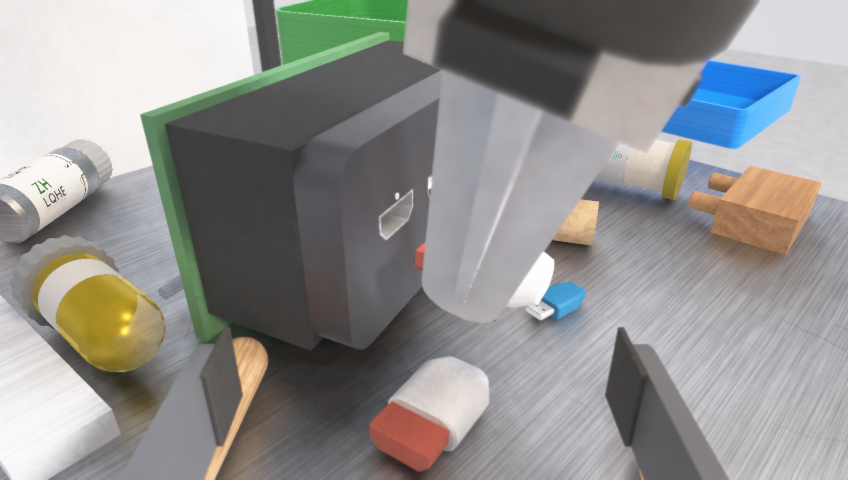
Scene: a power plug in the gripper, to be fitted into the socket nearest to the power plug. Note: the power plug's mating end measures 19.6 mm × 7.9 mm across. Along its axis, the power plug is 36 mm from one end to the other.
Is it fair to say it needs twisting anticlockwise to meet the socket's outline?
Yes
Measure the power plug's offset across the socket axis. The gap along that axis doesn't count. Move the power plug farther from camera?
Yes
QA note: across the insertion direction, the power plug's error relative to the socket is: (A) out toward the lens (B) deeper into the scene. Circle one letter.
A
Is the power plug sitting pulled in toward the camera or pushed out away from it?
Pulled in toward the camera, 3.5 mm.
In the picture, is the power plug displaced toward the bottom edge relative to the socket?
Yes
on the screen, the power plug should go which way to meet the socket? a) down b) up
b
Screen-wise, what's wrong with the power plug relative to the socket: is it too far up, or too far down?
It's too far down on the screen.
